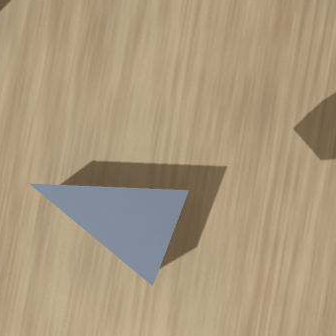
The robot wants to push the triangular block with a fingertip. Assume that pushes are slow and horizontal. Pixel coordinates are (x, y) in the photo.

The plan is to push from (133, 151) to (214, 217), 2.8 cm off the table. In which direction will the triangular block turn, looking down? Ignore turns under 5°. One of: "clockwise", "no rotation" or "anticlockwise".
clockwise
